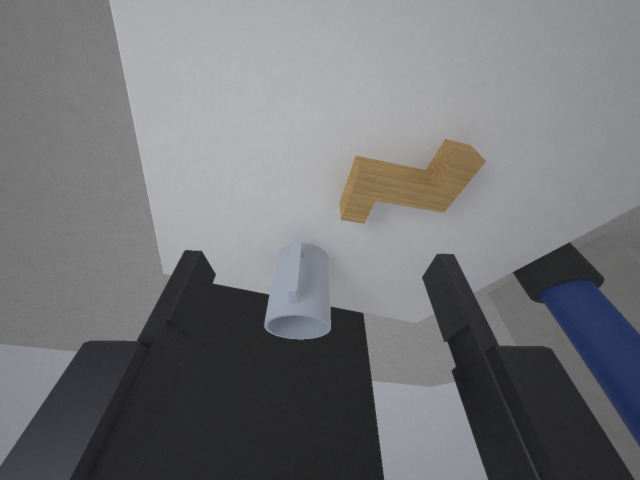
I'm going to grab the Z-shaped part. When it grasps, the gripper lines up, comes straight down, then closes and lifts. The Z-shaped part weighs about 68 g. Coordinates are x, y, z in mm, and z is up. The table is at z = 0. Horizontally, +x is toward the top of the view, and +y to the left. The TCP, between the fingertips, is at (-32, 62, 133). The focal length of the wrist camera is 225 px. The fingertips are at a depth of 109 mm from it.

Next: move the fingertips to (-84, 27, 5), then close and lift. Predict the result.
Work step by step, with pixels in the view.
Open fingertips: (303, 192) and (405, 194)
Their height above the table: 5 mm
Way in: a finger hits the Z-shaped part at (411, 207).
Answer: A finger hits the Z-shaped part on the way in.

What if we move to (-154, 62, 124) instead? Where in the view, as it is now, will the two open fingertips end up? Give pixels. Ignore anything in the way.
(261, 333) and (377, 335)

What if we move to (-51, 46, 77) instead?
(268, 214) and (417, 216)

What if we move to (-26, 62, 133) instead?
(204, 255) and (433, 258)

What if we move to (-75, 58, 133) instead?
(241, 303) and (410, 305)

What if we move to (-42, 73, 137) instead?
(192, 280) and (402, 282)

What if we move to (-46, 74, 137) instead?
(192, 285) and (397, 287)

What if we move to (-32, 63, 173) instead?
(170, 352) and (460, 355)

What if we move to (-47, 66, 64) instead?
(242, 198) and (385, 200)
